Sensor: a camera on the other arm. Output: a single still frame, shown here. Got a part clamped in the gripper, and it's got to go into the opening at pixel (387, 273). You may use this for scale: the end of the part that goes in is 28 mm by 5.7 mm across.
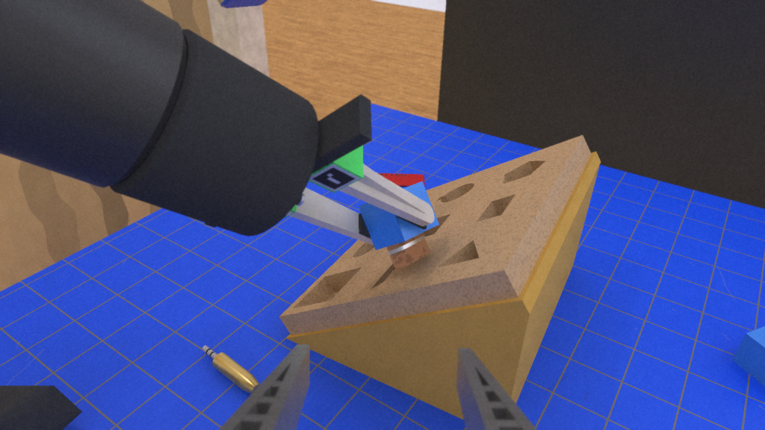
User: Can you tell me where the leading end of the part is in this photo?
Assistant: (416, 259)
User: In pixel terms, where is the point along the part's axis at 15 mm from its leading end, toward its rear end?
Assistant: (405, 232)
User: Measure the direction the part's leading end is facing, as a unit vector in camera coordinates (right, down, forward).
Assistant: [0.37, 0.93, 0.02]
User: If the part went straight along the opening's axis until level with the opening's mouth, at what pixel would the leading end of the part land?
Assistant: (419, 265)
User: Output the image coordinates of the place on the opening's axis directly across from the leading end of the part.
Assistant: (384, 267)
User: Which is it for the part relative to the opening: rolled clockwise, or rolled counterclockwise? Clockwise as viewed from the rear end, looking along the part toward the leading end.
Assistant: clockwise
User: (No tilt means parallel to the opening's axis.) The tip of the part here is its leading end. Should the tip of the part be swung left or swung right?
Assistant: It should be swung right.
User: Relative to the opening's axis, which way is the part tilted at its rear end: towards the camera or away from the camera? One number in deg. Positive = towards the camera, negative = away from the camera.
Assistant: -12
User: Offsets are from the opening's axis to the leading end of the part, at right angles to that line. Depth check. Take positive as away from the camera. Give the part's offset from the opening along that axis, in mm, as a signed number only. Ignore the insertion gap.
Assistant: -15.1
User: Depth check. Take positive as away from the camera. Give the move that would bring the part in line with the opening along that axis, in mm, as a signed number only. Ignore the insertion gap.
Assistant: +15.1
